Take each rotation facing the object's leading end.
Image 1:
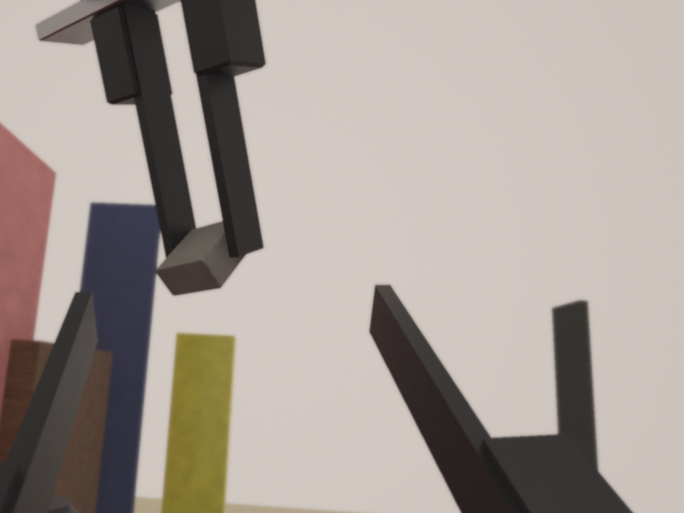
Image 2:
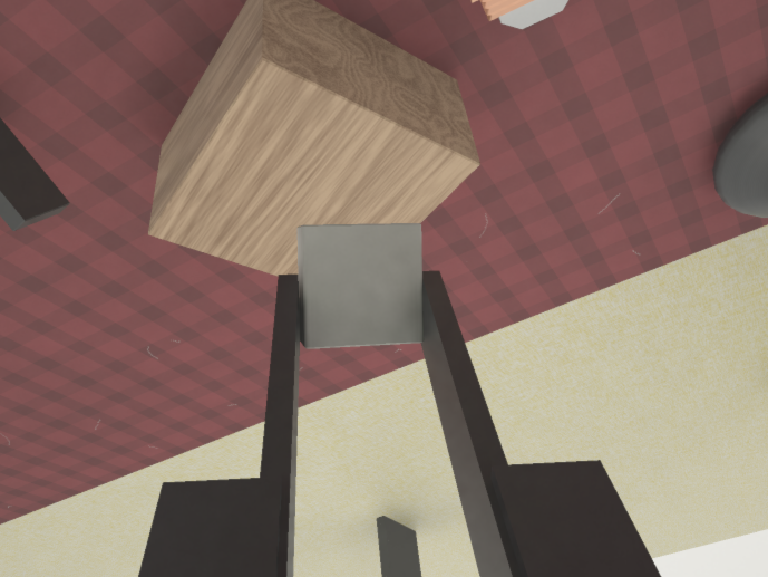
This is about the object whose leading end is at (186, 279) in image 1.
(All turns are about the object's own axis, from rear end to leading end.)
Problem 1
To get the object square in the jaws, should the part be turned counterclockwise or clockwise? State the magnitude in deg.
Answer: clockwise, 7.1°

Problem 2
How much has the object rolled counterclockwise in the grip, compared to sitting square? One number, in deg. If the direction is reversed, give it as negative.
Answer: 7.1
